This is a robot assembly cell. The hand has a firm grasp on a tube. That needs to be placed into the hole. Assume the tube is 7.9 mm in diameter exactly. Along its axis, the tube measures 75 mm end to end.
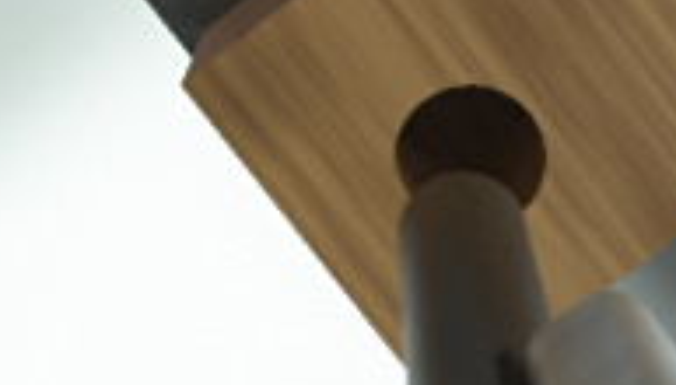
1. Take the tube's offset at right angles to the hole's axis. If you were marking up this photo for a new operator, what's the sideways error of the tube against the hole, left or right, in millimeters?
Left, 1 mm
